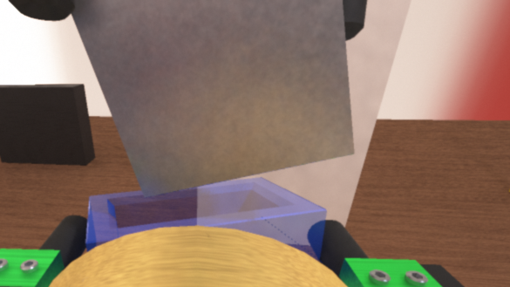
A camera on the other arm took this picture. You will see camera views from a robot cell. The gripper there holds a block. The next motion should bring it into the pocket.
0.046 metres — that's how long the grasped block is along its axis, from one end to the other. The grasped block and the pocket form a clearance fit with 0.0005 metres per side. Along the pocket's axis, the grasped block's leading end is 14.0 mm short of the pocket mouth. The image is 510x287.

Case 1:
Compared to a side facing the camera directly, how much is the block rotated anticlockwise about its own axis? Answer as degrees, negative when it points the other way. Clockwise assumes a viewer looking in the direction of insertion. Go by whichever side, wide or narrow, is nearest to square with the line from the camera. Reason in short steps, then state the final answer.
Across its leading end, its midline runs from (156,182) to (344,139)
Square to the camera, that would run from (153,187) to (339,135)
So it's rolled about 9° clockwise
Answer: -9
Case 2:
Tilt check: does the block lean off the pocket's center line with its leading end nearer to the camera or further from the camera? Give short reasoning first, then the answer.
If it were straight, the block would be seen about 78° from end-on
It's seen about 72° from end-on
Its back end leans 78 - 72 = 6° nearer to the camera, so its leading end points further from the camera
Answer: further
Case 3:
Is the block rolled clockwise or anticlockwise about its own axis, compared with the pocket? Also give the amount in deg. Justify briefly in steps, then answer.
Across its leading end, its midline runs from (156,182) to (344,139)
Matched to the pocket, that would run from (153,197) to (322,130)
So it's rolled about 29° clockwise
Answer: clockwise, 29°
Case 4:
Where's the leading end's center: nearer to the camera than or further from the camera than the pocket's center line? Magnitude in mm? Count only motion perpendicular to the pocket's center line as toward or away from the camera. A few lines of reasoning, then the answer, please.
Leading end at (240,163), pocket at (194,201)
Gap along the axis ≈ 14.0 mm
Pushed straight in, it lands at (238,213)
Its miss has a component of 12.3 px nearer to the camera
Scale that way ≈ 1.18 px/mm
Offset = 12.3 / 1.18 = 10.4 mm
Answer: nearer, 10.4 mm
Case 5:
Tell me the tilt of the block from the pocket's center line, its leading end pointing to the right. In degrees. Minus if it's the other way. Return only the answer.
15
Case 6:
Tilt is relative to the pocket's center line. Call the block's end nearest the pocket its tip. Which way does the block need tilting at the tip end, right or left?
Left
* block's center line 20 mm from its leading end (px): (220,82)
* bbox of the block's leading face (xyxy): [144, 128, 354, 198]
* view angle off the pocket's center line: 71°
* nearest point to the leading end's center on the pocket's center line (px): (193,156)
